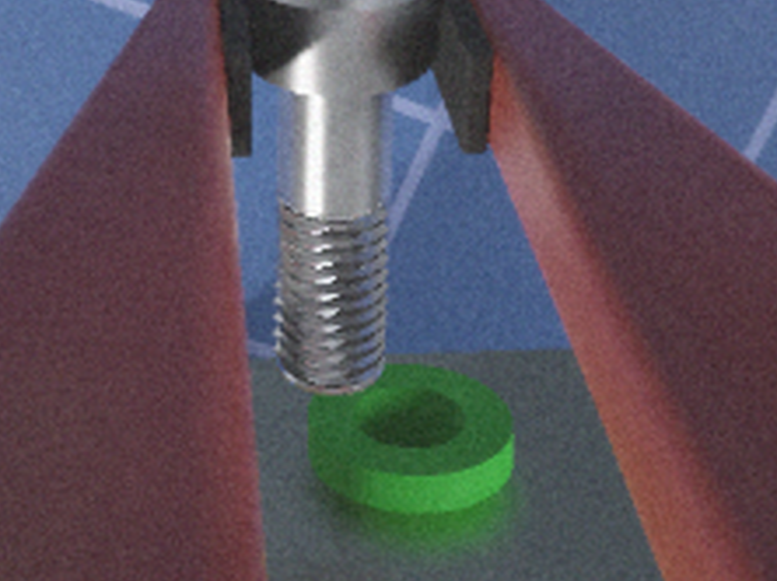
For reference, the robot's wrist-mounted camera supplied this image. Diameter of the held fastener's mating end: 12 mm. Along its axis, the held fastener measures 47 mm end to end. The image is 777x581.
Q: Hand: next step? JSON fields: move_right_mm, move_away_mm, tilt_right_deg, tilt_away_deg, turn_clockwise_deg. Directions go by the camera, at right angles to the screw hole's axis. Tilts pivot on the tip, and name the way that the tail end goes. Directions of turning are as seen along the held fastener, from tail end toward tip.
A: {"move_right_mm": 8.7, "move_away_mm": 7.9, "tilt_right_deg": -2, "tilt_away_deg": 6, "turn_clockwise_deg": 0}
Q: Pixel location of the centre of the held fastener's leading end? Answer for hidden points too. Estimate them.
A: x=329, y=364
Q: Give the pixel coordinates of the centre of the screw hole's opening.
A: x=409, y=416
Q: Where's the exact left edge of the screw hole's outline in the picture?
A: x=352, y=414
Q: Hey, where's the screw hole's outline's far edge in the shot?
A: x=407, y=386
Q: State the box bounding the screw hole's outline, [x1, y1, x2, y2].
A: [352, 386, 466, 448]
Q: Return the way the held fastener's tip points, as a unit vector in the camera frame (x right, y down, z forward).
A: [0.03, 0.92, 0.38]
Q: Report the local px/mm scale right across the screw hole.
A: 8.9
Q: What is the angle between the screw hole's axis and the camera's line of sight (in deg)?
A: 58
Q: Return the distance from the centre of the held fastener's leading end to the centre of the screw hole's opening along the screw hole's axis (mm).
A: 11.1
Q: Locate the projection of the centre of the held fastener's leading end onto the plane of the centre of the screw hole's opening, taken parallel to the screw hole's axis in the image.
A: x=330, y=453
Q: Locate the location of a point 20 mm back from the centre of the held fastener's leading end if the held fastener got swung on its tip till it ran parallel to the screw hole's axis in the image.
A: x=327, y=194
